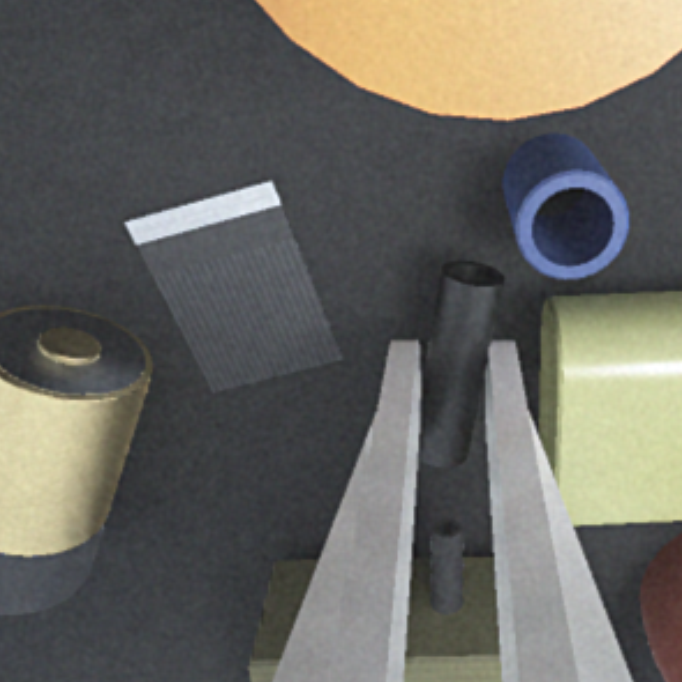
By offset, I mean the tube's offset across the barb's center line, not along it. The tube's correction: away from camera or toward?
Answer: Toward the camera.
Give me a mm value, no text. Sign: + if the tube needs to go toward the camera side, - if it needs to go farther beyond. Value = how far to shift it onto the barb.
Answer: 3.5
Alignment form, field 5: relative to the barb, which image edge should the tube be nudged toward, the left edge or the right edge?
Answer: Right edge
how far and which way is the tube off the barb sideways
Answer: 1.4 mm left
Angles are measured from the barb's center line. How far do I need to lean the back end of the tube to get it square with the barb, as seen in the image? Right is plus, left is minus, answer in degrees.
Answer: -8°
